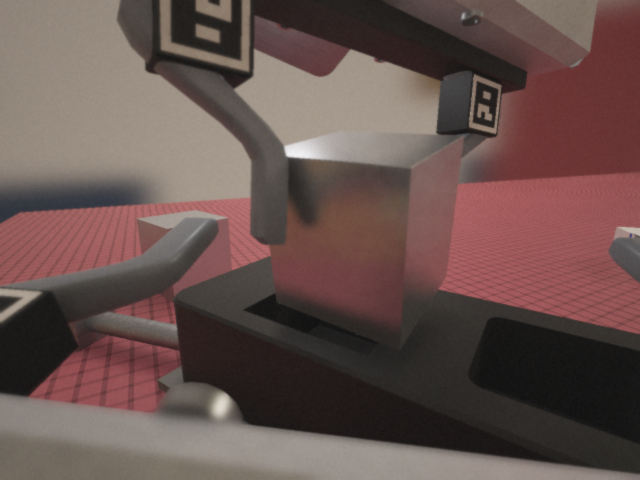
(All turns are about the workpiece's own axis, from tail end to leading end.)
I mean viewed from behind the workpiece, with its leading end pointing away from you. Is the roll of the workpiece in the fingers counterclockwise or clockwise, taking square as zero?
Counterclockwise

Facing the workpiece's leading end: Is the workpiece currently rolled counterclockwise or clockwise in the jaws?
Clockwise

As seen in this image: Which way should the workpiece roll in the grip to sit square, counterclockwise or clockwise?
Clockwise
